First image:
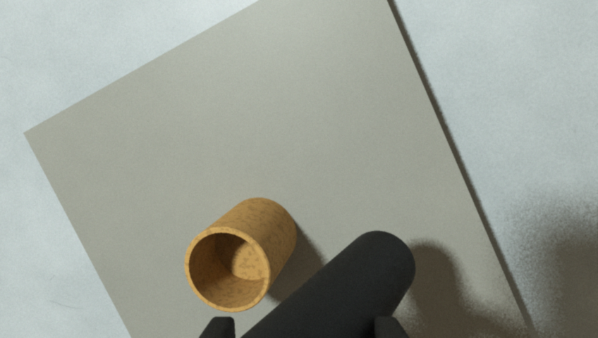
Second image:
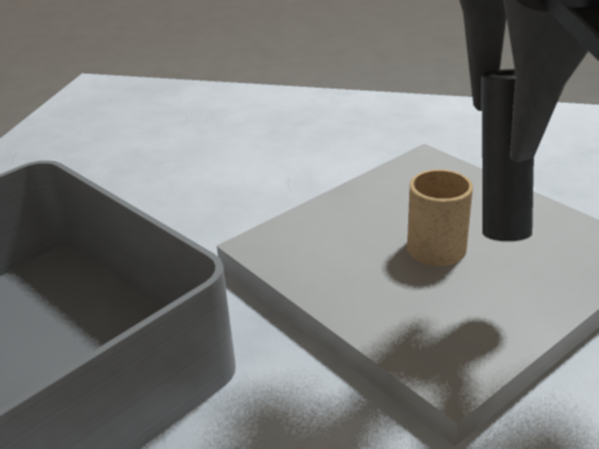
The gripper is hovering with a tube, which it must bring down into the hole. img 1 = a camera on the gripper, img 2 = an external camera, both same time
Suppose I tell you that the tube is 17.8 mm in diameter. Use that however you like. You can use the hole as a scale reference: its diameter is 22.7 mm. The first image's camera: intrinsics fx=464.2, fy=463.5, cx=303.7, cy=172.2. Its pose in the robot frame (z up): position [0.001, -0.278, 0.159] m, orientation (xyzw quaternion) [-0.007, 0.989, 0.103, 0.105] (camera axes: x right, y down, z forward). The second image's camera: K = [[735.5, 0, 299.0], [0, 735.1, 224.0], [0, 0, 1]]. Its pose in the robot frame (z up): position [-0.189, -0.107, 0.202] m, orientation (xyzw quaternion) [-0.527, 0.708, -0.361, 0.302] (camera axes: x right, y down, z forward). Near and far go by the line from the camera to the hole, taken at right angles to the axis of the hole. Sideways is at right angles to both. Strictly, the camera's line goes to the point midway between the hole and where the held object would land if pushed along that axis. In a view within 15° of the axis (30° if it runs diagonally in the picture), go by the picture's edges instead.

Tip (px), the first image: [380, 264]
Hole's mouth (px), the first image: [226, 270]
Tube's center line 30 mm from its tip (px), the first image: [335, 316]
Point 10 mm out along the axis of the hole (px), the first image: [211, 286]
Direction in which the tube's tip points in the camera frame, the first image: [0.44, -0.17, 0.88]
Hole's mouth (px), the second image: [441, 184]
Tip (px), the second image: [507, 232]
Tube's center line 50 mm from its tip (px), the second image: [508, 96]
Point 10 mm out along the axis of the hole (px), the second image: [442, 163]
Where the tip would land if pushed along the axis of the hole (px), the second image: [506, 238]
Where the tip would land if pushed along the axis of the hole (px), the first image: [381, 260]
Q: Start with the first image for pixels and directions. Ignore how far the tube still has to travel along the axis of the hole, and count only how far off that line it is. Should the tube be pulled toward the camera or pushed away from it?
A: pushed
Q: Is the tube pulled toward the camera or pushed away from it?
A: pulled
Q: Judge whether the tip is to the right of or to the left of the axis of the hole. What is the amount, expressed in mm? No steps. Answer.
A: Right, 35 mm
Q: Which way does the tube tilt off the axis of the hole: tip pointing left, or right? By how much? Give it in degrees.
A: Right, 13°
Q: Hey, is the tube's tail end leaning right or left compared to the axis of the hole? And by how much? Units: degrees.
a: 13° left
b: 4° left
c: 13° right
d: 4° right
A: a
